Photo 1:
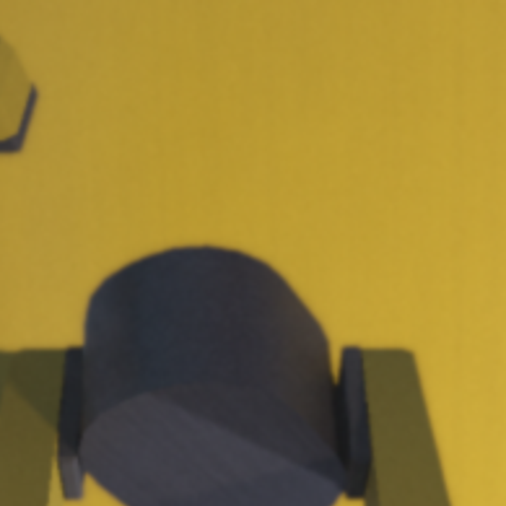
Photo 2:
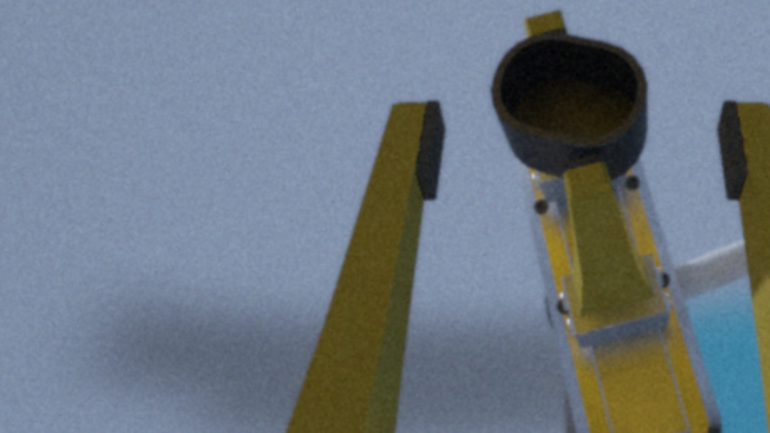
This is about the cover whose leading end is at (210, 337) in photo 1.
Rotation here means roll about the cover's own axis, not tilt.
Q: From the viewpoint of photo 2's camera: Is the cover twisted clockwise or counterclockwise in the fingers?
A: clockwise
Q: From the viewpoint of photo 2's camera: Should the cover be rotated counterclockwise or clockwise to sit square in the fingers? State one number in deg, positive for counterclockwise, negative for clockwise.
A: 30.3
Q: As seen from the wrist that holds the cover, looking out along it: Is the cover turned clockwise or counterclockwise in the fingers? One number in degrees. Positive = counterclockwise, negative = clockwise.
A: 30.3
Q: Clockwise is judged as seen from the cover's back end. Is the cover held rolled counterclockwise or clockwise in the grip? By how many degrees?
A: counterclockwise, 30.3°
